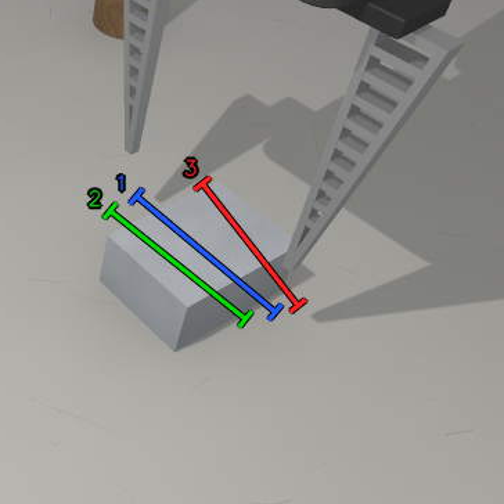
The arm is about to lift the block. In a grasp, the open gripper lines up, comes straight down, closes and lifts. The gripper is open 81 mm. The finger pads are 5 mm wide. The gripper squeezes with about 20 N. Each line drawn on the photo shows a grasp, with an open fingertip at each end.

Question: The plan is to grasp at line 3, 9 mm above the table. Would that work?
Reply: No
